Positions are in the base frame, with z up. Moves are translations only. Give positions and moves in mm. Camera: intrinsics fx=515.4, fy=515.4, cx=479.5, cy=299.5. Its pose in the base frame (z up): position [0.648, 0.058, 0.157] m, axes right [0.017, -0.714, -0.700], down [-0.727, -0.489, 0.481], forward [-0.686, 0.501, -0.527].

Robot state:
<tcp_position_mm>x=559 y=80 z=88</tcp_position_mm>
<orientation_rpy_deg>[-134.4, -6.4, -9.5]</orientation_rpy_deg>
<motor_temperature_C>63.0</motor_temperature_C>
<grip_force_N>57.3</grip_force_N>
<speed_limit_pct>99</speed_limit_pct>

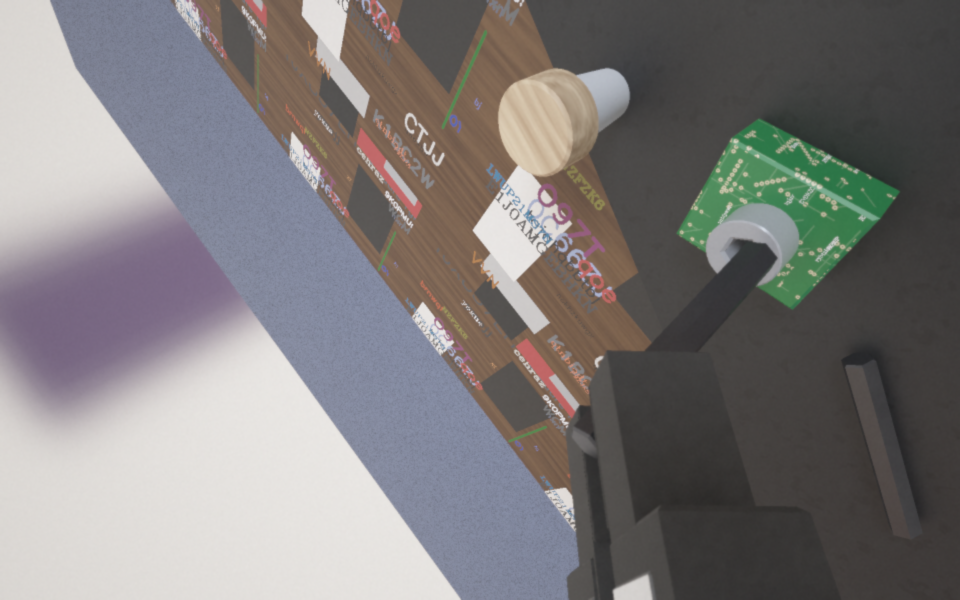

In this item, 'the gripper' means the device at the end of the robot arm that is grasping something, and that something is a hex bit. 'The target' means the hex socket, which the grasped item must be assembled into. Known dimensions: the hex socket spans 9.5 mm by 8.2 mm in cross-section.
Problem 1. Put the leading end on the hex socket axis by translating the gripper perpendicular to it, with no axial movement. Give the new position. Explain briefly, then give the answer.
Now at x=559 y=80 z=88
Move by x=-6 y=5 z=0
x: 559 - 6 = 553
y: 80 + 5 = 85
z: 88 + 0 = 88
So: x=553 y=85 z=88
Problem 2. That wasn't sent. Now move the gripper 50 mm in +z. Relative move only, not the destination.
x=0 y=0 z=50
